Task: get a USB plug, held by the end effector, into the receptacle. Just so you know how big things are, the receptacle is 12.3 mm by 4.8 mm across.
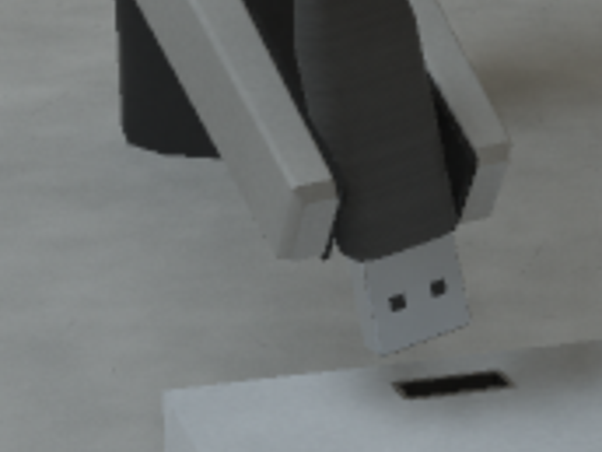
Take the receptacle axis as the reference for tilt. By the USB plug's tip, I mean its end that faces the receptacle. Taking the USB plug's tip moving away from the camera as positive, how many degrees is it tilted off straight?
3°
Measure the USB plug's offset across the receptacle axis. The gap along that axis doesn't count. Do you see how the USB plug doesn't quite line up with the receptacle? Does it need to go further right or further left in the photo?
It needs to go further right.
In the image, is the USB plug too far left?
Yes
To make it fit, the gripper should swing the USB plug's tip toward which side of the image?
Left
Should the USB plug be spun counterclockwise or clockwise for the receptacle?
Clockwise
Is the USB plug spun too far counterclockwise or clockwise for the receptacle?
Counterclockwise
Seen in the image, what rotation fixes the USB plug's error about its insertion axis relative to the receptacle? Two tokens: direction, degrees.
clockwise 9
